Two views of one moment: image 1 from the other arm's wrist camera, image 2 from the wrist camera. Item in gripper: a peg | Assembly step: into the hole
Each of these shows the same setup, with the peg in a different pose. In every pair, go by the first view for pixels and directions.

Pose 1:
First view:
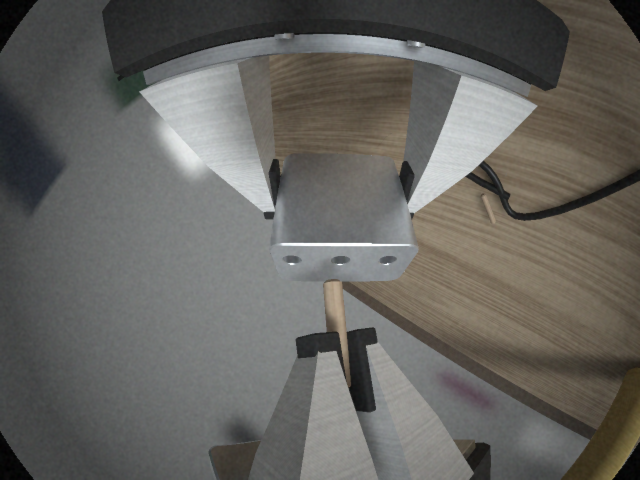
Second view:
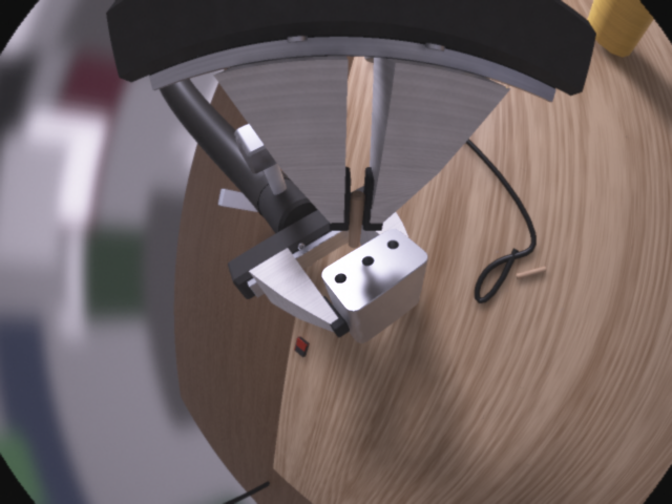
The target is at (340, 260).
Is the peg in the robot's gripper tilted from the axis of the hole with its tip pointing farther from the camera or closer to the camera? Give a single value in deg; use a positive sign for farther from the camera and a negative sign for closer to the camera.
-11

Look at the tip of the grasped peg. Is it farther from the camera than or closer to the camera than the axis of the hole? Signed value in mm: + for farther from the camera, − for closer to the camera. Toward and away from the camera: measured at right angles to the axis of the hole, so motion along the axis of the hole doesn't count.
-6.0

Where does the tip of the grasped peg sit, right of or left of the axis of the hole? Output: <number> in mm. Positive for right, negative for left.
-2.8
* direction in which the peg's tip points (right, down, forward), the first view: [-0.07, -0.93, 0.37]

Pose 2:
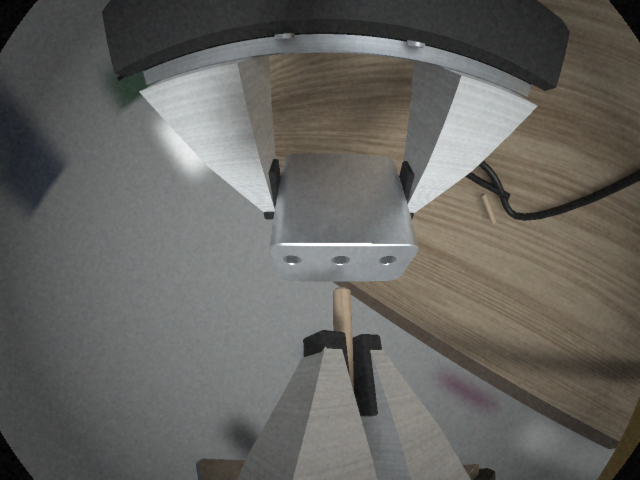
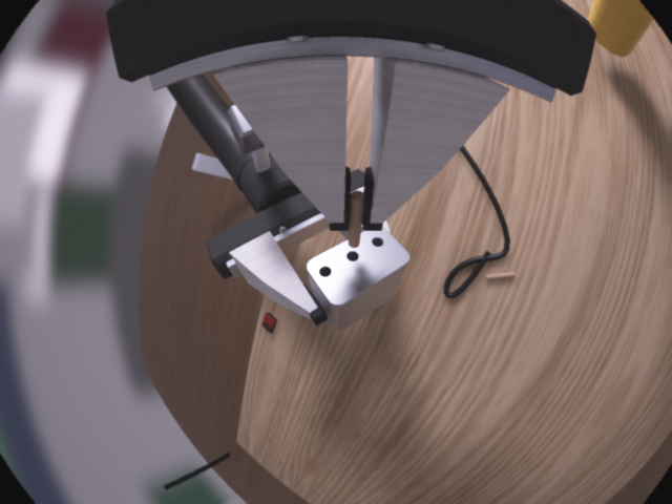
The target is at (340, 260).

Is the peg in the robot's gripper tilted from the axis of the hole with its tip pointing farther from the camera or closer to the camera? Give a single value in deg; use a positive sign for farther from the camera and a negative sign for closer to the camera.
0

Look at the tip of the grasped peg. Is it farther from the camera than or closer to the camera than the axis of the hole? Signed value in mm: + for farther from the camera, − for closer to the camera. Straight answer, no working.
0.0

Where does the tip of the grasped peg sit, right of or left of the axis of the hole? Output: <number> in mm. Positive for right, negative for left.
0.0
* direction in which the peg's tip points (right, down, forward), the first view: [0.00, -0.85, 0.53]
